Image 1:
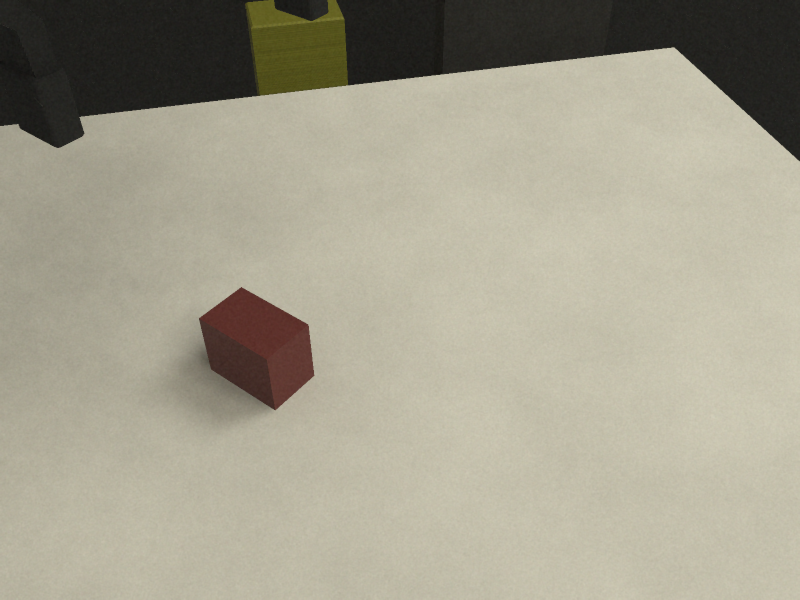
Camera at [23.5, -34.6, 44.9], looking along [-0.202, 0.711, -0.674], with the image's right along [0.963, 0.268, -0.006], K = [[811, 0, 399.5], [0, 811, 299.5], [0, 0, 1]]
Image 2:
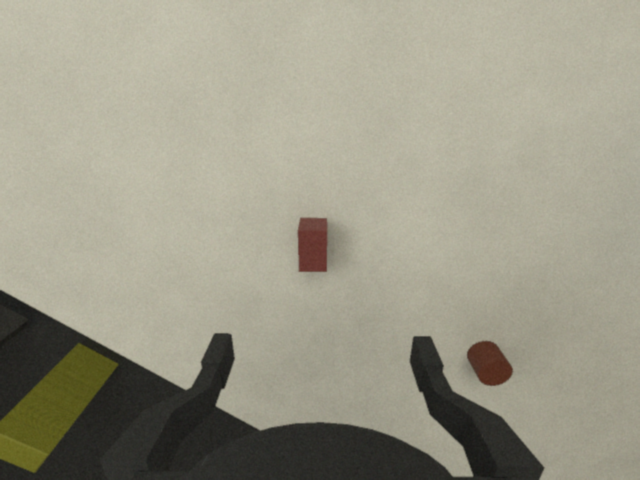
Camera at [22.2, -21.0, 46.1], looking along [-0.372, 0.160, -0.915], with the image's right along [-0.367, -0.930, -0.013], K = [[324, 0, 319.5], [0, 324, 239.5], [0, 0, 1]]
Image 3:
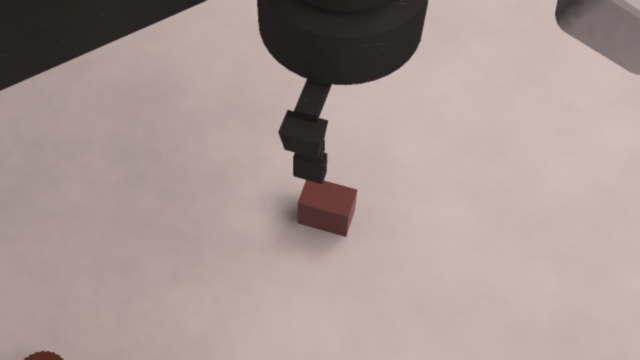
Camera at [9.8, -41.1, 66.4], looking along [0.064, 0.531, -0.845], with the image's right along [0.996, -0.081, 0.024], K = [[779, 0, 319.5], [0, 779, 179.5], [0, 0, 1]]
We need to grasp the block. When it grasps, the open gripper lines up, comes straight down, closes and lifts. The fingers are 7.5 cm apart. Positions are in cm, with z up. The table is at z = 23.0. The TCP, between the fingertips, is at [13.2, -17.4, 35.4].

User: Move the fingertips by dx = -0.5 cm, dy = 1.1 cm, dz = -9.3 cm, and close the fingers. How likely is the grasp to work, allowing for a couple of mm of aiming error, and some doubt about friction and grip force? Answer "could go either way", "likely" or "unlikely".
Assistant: unlikely

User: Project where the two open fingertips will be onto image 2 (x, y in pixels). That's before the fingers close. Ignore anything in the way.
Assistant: [256, 261] and [364, 263]

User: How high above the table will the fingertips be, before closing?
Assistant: 3.1 cm
